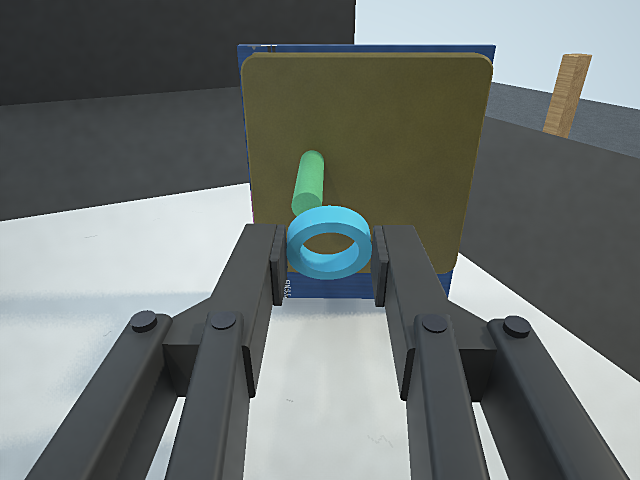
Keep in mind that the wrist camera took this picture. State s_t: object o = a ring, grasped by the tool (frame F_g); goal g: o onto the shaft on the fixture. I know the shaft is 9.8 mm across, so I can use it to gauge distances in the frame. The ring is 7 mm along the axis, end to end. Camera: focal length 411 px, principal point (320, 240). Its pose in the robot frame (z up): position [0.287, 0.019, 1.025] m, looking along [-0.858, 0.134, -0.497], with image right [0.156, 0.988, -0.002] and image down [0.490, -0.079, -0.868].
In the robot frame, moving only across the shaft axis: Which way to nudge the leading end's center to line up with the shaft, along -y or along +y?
-y
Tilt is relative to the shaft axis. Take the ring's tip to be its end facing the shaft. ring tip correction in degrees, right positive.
4
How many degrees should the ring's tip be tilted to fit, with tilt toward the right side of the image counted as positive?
4°
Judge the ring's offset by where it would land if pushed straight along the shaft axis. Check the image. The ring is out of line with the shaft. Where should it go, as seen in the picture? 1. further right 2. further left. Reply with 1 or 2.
2
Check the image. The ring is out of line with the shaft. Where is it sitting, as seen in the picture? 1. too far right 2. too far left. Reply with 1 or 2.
1
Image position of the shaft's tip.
(306, 206)
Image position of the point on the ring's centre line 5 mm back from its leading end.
(329, 248)
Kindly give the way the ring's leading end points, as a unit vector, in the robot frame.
[-0.95, 0.12, 0.29]
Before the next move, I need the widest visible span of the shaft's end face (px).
30
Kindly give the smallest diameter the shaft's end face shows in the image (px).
27
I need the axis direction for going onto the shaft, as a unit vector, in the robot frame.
[-0.98, 0.18, 0.00]
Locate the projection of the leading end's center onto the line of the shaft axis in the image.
(304, 226)
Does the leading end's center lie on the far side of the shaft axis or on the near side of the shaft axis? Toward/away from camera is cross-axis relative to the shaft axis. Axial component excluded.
far side
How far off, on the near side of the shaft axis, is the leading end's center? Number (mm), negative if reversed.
-2.5
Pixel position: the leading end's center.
(328, 235)
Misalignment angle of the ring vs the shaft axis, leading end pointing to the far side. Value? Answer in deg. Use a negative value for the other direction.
-17
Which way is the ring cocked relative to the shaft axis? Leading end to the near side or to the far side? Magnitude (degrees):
17 degrees to the near side
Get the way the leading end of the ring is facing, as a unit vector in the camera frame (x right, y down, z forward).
[-0.03, -0.73, 0.69]
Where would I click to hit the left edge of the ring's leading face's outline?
(286, 235)
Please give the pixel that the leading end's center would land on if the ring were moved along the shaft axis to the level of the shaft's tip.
(328, 215)
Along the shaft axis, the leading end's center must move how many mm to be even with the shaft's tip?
13.8 mm
